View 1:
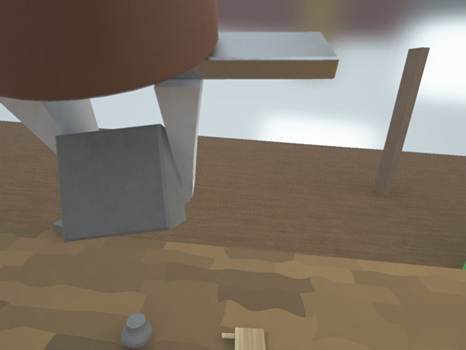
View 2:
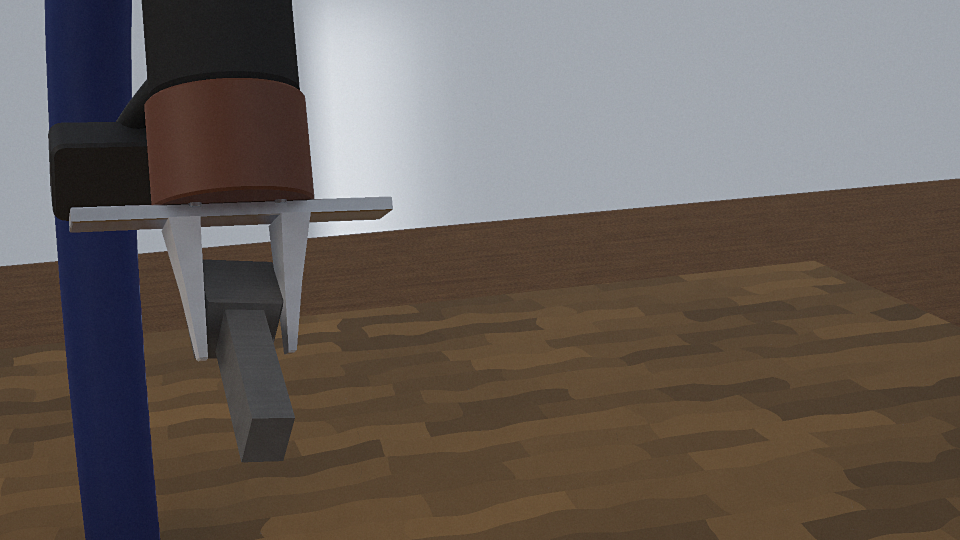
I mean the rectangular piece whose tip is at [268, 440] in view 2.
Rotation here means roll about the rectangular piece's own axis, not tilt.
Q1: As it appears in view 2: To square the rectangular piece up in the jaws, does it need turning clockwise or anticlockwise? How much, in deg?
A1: 6.4° anticlockwise
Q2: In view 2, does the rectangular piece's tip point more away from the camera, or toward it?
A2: toward
